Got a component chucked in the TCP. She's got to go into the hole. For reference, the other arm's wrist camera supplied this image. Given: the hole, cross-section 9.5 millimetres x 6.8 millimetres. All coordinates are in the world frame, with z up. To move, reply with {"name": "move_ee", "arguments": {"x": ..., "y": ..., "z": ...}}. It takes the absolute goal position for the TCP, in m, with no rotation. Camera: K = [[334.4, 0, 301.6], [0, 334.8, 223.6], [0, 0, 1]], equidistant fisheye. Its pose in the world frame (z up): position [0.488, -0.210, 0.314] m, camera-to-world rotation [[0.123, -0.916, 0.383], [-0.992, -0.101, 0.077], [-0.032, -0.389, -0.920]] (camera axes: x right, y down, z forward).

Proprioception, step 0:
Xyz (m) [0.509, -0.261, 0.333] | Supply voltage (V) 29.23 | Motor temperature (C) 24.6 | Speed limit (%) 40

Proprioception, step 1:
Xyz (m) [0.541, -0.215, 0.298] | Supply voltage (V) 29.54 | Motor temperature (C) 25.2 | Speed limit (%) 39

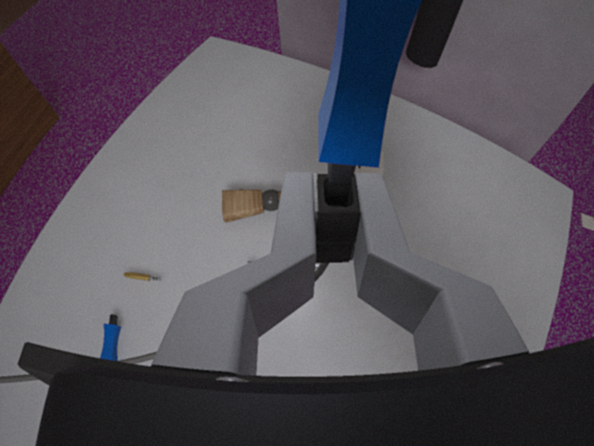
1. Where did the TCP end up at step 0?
[0.509, -0.261, 0.333]

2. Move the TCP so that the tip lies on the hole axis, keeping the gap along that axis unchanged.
{"name": "move_ee", "arguments": {"x": 0.539, "y": -0.215, "z": 0.299}}
